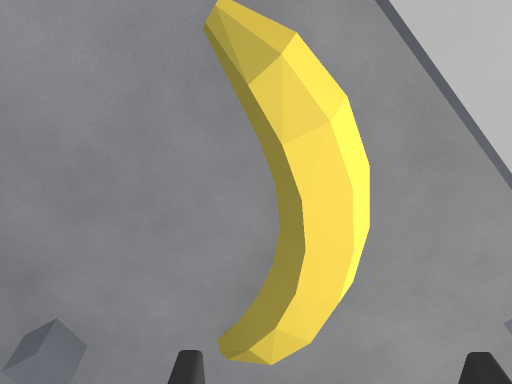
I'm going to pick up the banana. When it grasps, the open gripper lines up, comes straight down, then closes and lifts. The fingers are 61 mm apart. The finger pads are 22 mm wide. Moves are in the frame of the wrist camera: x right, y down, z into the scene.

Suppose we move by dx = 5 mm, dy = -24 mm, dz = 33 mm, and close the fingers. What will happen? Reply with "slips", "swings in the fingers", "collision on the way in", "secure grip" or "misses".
misses

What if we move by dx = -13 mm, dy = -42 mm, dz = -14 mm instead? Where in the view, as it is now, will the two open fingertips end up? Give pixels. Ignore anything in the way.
(135, 210) and (427, 211)
